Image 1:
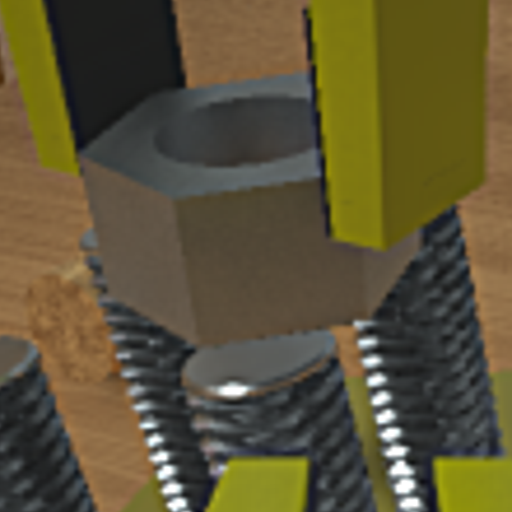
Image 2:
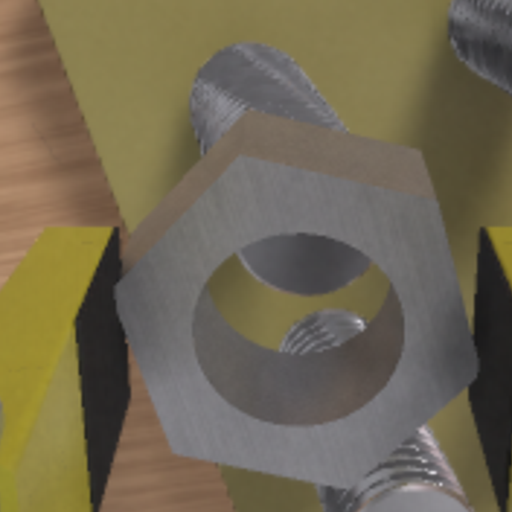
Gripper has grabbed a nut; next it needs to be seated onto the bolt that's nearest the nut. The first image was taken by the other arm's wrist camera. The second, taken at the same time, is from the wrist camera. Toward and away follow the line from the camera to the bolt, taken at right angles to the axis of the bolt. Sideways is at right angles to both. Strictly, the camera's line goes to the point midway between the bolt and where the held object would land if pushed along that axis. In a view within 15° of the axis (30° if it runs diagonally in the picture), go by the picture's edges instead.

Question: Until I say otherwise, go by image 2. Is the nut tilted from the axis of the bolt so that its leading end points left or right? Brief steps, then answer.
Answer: Leading end at (298, 268)
20 mm back along its center line: (298, 332)
If it were straight, that would be at (326, 330)
The difference has a component of 25.6 px left
At about 8.6 px/mm, that's 25.6 / 8.6 = 3.0 mm
Its rear end leans asin(3.0 / 20) = 9° that way, so its leading end points right
Final answer: Right

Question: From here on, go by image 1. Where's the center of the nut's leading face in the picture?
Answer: (266, 272)

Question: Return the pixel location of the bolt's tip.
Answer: (256, 352)

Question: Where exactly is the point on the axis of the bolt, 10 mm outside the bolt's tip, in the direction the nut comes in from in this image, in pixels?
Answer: (238, 288)

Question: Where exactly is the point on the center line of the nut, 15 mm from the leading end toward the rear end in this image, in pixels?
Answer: (252, 169)

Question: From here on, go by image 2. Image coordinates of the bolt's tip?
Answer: (312, 222)

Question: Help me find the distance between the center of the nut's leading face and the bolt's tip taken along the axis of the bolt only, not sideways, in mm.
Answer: 11.5

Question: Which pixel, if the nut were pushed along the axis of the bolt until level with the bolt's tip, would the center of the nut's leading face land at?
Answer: (285, 239)

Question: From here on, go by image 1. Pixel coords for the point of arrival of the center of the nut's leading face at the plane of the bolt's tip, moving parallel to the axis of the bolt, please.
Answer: (286, 347)

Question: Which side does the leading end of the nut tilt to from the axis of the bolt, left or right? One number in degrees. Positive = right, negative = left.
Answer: -7

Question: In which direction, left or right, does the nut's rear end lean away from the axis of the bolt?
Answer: Right
